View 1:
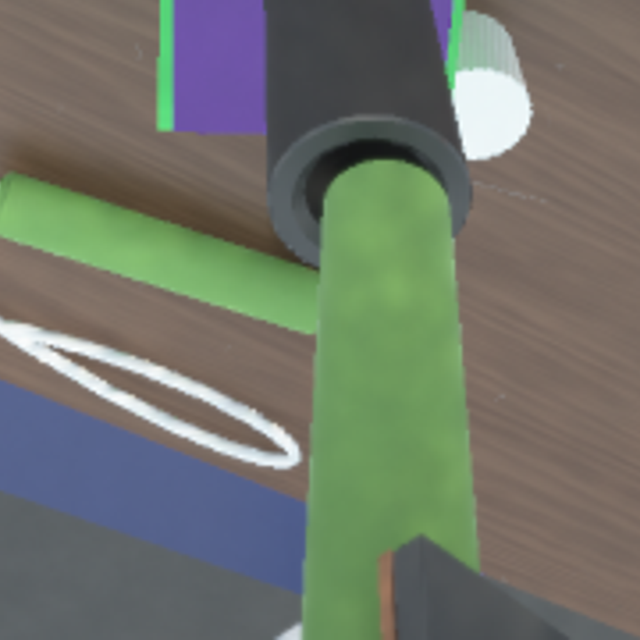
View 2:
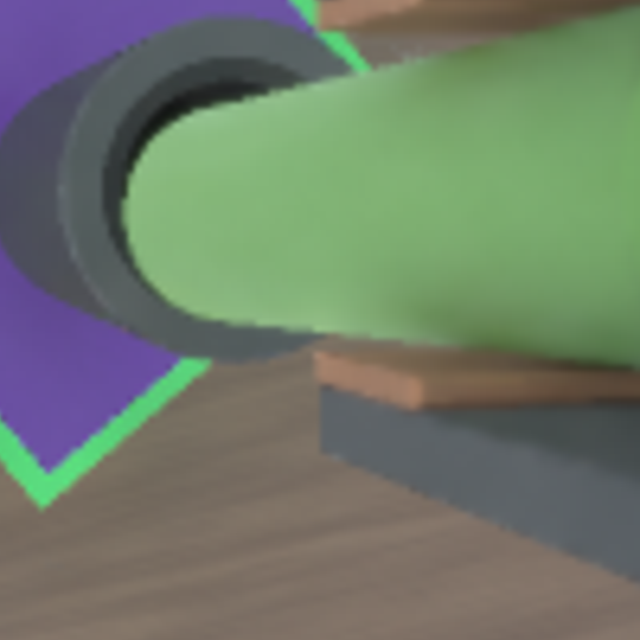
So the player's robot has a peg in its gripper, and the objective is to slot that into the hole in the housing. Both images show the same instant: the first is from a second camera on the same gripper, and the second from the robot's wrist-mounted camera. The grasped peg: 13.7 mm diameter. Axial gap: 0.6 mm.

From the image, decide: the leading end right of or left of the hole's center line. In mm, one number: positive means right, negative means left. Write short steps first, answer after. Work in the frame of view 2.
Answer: Leading end at [222, 214], hole at [234, 189]
Gap along the axis ≈ 0.6 mm
Pushed straight in, it lands at [221, 214]
Its miss has a component of 13.4 px left
Scale that way ≈ 15.25 px/mm
Offset = 13.4 / 15.25 = 0.9 mm
Answer: -0.9
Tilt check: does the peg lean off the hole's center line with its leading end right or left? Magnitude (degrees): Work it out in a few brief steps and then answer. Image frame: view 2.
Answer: Leading end at [222, 214]
50 mm back along its center line: [500, 197]
If it were straight, that would be at [402, 224]
The difference has a component of 99.8 px right
At about 21.89 px/mm, that's 99.8 / 21.89 = 4.6 mm
Its back end leans asin(4.6 / 50) = 5° that way, so its leading end points left
Answer: 5 degrees left
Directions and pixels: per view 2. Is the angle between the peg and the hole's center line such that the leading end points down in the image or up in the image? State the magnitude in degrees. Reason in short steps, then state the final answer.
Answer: Leading end at [222, 214]
50 mm back along its center line: [500, 197]
If it were straight, that would be at [402, 224]
The difference has a component of 26.9 px up in the image
At about 22.58 px/mm, that's 26.9 / 22.58 = 1.2 mm
Its back end leans asin(1.2 / 50) = 1° that way, so its leading end points down in the image
Answer: 1 degree down
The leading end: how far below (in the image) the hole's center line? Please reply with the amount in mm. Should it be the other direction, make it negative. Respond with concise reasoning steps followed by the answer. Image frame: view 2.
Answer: Leading end at [222, 214], hole at [234, 189]
Gap along the axis ≈ 0.6 mm
Pushed straight in, it lands at [221, 214]
Its miss has a component of 24.5 px down in the image
Scale that way ≈ 15.44 px/mm
Offset = 24.5 / 15.44 = 1.6 mm
Answer: 1.6
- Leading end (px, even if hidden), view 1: [386, 200]
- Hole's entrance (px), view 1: [369, 200]
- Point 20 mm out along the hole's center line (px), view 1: [386, 343]
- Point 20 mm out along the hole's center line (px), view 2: [292, 189]
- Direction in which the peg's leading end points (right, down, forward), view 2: [-0.29, 0.02, 0.96]
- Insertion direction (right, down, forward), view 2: [-0.20, 0.00, 0.98]
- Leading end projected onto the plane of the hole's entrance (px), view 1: [385, 196]
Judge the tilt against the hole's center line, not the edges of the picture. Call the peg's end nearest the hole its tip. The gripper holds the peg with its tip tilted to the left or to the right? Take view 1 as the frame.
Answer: The tip is tilted to the right.
